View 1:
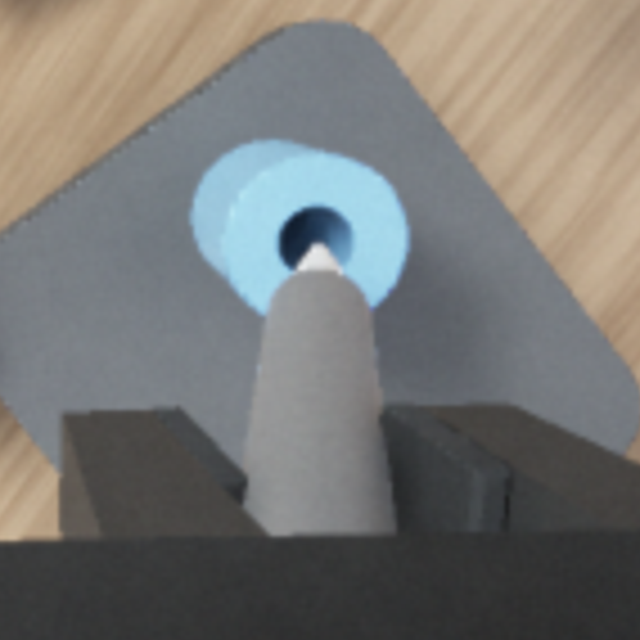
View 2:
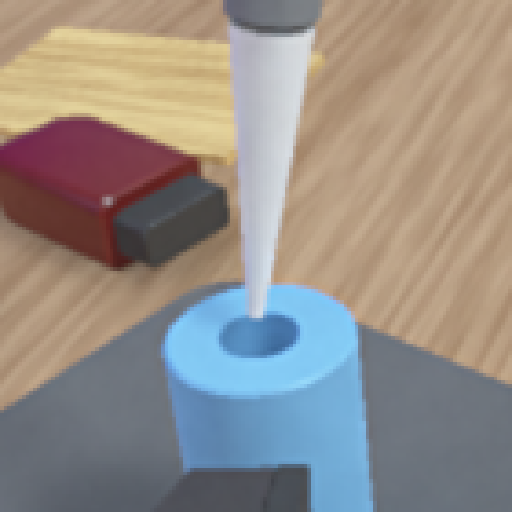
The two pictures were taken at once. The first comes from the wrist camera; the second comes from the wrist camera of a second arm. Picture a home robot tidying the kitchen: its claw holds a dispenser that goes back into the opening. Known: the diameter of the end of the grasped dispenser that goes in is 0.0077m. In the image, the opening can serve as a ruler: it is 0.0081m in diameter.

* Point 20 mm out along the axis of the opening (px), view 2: (234, 153)

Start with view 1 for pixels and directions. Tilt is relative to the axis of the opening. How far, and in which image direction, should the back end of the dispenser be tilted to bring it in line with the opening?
10° to the right

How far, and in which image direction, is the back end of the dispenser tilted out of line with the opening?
10° to the left
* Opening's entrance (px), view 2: (259, 335)
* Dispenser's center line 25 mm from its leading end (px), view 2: (269, 68)
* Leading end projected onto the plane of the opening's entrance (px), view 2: (257, 330)
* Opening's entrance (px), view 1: (315, 242)
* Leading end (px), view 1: (319, 251)
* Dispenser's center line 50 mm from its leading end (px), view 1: (316, 373)
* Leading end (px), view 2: (255, 314)
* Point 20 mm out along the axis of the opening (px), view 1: (354, 265)

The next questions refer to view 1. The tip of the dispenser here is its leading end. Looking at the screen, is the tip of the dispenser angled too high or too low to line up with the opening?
Too high

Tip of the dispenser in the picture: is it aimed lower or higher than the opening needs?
higher
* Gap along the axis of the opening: 2 mm
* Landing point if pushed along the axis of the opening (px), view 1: (315, 249)

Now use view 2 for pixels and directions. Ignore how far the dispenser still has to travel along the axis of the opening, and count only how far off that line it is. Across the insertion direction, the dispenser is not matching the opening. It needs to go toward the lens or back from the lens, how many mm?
Toward the lens, 1 mm.

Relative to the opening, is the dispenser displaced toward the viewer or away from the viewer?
Away from the viewer
